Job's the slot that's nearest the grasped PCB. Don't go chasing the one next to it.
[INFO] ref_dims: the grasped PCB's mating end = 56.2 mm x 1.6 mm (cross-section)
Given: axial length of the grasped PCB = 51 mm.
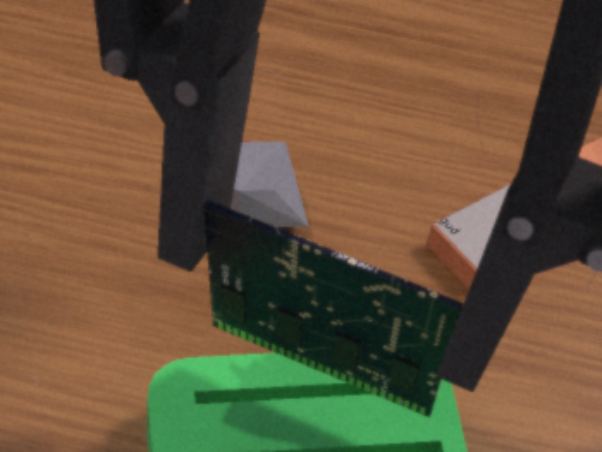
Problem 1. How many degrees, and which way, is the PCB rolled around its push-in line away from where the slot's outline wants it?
32° clockwise.

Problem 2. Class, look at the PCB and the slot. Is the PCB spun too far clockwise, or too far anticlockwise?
clockwise

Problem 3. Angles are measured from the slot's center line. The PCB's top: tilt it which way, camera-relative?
Away from the camera.

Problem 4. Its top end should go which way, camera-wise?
Away from the camera.

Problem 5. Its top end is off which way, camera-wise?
Toward the camera.

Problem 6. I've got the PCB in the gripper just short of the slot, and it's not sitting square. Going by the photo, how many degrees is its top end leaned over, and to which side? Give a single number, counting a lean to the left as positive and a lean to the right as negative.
3°

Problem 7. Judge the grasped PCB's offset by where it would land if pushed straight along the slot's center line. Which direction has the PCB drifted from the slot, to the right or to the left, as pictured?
It has drifted to the right.

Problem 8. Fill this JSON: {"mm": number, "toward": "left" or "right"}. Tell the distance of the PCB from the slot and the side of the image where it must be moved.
{"mm": 1, "toward": "left"}

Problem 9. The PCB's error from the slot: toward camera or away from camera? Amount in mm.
Toward camera, 2 mm.

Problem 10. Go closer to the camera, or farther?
Farther.

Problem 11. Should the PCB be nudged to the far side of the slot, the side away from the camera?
Yes
